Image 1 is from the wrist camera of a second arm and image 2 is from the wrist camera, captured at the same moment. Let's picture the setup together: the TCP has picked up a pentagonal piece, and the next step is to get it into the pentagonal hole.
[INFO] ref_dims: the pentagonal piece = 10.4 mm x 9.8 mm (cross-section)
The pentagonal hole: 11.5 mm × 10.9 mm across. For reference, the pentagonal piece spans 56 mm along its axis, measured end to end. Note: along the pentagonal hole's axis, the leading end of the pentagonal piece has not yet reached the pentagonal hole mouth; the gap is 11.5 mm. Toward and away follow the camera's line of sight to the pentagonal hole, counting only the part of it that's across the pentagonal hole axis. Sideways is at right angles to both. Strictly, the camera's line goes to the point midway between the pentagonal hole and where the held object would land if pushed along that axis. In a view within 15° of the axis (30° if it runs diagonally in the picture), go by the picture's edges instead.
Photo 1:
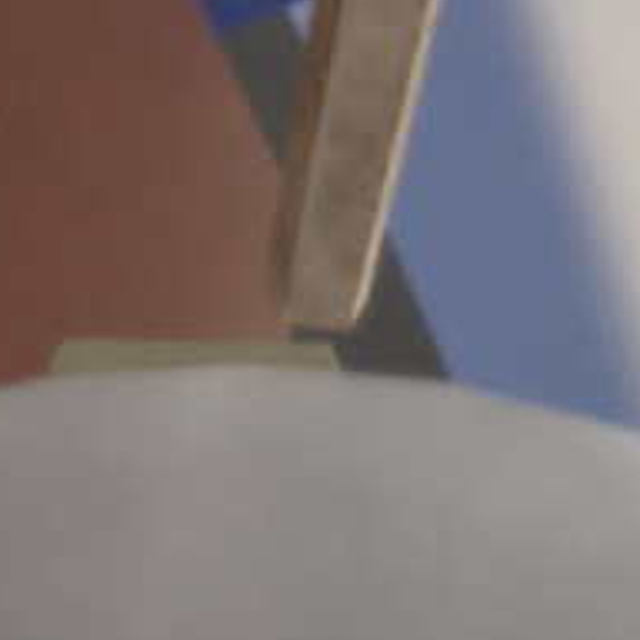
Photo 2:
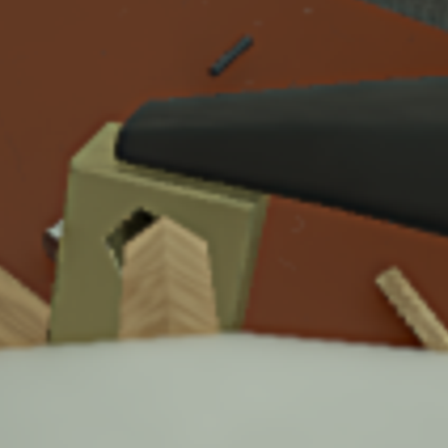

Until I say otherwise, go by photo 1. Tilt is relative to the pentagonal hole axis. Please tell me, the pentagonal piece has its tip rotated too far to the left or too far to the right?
Too far to the left.
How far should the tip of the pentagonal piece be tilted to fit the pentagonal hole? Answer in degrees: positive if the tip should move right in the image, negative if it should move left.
+6.6°
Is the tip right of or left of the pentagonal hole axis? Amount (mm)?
Right, 6 mm
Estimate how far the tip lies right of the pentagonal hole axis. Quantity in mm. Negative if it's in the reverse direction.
6
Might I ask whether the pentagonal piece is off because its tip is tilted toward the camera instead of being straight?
No
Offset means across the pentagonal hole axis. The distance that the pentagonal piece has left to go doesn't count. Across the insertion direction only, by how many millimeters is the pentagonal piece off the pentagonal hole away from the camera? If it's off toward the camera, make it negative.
-4 mm
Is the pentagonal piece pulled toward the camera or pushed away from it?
pulled
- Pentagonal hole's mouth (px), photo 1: [255, 385]
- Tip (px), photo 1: [314, 301]
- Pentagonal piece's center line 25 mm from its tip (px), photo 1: [366, 57]
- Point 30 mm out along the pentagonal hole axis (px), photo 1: [267, 106]
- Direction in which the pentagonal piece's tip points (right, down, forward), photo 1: [-0.09, 0.84, 0.53]
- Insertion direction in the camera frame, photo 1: [-0.01, 0.94, 0.33]
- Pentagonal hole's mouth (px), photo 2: [146, 249]
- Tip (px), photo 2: [166, 256]
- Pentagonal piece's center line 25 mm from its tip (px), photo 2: [168, 334]
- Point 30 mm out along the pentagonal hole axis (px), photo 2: [85, 345]
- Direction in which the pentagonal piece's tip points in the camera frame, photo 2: [0.00, -0.31, 0.95]
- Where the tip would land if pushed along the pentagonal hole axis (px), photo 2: [184, 224]
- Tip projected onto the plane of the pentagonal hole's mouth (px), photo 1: [307, 406]
